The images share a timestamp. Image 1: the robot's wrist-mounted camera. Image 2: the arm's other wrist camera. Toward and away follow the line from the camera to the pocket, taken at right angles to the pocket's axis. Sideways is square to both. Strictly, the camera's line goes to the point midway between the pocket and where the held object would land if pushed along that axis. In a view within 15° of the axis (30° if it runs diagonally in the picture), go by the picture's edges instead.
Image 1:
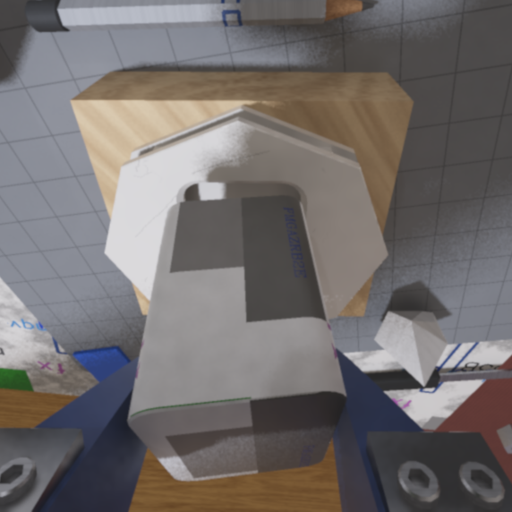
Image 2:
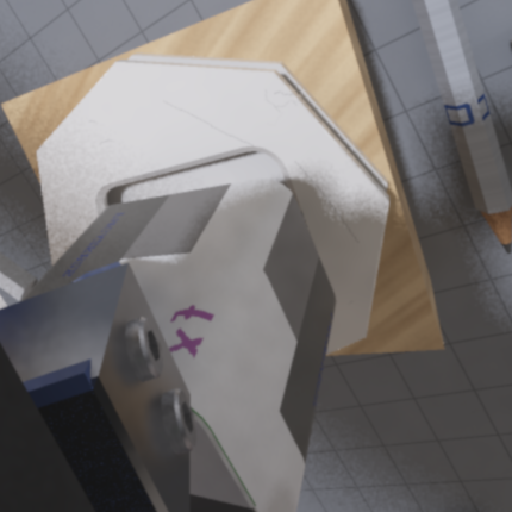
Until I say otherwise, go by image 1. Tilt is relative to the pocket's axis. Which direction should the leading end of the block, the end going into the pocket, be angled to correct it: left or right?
right

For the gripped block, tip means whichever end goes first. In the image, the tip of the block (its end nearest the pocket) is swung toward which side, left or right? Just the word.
left

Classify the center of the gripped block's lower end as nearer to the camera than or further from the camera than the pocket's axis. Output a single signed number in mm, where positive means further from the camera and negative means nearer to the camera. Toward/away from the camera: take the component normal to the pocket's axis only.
-7.2

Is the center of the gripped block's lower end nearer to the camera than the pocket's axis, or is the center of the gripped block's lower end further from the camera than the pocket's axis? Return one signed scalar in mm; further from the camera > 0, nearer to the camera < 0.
-7.2

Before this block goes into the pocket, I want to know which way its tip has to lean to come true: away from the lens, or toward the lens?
Away from the lens
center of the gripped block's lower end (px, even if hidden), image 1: [240, 258]
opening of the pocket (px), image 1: [244, 248]
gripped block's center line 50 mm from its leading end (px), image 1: [245, 437]
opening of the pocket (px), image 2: [200, 236]
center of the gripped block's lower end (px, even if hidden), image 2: [210, 257]
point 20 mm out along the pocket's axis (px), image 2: [175, 279]
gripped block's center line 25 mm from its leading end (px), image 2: [168, 336]
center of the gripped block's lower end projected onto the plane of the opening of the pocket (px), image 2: [223, 231]
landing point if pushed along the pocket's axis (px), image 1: [243, 233]
